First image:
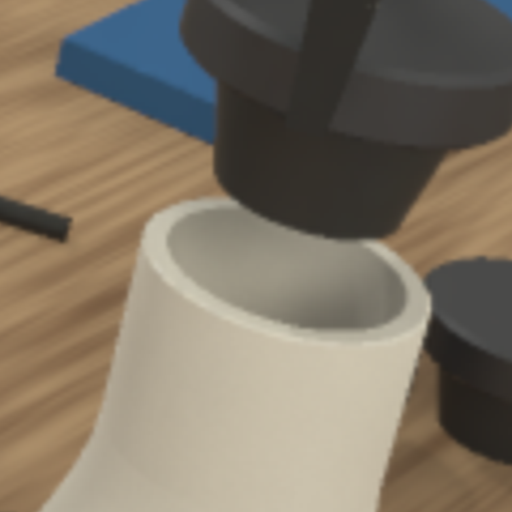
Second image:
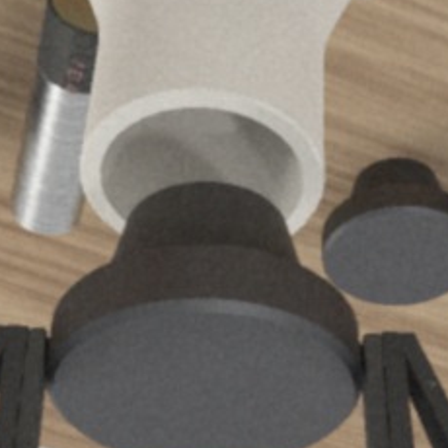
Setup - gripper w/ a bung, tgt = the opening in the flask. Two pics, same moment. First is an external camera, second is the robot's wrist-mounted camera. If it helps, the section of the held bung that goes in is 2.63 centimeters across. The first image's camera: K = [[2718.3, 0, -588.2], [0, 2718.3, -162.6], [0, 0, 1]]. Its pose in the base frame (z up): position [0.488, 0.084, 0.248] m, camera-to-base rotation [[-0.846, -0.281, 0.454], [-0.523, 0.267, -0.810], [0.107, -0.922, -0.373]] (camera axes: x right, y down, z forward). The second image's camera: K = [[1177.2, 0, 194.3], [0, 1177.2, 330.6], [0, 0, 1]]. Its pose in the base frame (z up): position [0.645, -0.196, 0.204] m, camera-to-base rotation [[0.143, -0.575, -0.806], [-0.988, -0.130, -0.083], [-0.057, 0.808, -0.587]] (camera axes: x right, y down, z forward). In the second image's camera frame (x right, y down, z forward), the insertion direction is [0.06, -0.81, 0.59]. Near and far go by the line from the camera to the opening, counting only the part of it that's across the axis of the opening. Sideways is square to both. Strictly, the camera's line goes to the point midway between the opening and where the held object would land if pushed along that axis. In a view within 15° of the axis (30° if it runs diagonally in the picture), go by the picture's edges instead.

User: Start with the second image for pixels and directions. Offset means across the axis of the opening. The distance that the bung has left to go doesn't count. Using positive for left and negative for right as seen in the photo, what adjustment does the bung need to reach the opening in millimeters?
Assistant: +1 mm
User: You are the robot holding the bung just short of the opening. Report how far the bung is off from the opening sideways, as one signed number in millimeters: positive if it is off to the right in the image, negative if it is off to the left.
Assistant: +1 mm
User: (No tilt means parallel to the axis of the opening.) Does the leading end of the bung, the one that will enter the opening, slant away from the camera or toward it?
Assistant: toward
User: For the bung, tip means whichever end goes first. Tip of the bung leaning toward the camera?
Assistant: Yes
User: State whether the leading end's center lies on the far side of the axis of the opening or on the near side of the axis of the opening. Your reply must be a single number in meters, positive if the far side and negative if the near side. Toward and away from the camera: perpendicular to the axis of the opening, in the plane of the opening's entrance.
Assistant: 0.000
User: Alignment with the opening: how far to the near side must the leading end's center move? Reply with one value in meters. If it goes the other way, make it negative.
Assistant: 0.000
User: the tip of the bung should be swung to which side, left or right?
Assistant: right
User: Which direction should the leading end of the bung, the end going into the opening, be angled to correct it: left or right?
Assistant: right
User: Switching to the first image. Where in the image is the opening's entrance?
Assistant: [286, 266]
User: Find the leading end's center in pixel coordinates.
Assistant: [306, 194]
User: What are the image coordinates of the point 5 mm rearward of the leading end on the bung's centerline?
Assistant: [318, 155]
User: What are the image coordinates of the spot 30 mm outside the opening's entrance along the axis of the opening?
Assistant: [347, 32]
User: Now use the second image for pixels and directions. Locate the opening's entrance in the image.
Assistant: [201, 182]
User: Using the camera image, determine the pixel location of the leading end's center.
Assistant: [206, 235]
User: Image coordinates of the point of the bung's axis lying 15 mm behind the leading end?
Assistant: [204, 333]
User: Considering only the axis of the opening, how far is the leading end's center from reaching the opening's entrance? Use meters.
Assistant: 0.009 m
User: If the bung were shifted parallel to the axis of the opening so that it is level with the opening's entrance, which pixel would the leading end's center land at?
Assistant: [209, 183]
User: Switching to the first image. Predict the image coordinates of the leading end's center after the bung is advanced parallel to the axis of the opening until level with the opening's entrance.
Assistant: [288, 263]
